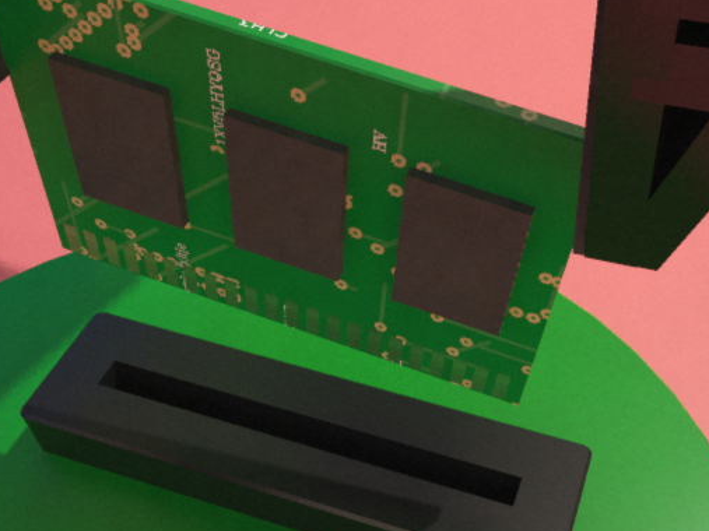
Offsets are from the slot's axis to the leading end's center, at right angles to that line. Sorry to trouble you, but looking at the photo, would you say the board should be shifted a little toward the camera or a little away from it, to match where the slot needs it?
toward

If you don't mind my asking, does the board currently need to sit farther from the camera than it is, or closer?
closer

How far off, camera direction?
1.2 mm too far from the camera.

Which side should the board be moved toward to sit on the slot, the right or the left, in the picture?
left

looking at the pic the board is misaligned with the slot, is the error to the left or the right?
to the right

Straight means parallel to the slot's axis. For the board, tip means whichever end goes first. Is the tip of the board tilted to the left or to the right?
The tip is tilted to the left.

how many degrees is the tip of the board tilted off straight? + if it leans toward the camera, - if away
-4°
